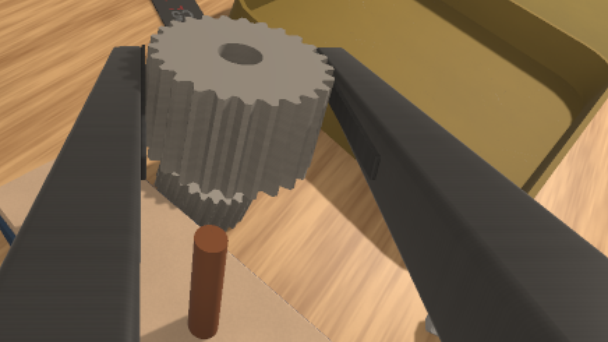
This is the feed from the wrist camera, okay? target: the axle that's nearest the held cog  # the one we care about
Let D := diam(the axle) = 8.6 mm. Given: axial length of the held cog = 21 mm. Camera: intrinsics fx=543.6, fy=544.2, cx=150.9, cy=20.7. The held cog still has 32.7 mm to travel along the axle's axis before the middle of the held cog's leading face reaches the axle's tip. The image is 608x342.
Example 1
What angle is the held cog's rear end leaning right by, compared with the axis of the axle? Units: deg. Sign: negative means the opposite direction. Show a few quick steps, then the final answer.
Leading end at [223, 138]
20 mm back along its center line: [239, 59]
If it were straight, that would be at [231, 61]
The difference has a component of 7.7 px right
At about 4.95 px/mm, that's 7.7 / 4.95 = 1.6 mm
Its rear end leans asin(1.6 / 20) = 5° that way, so its leading end points left
=> 5
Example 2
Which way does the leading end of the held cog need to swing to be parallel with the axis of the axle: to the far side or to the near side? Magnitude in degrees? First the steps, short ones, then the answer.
Leading end at [223, 138]
20 mm back along its center line: [239, 59]
If it were straight, that would be at [231, 61]
The difference has a component of 3.4 px to the far side
At about 2.54 px/mm, that's 3.4 / 2.54 = 1.3 mm
Its rear end leans asin(1.3 / 20) = 4° that way, so its leading end points to the near side
=> Far side, 4°
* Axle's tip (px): [211, 238]
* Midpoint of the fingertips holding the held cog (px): [227, 54]
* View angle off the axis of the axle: 41°
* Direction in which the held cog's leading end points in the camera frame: [-0.10, 0.90, 0.41]
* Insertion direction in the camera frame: [-0.02, 0.89, 0.46]
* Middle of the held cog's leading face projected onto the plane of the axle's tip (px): [213, 241]
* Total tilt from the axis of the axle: 6°
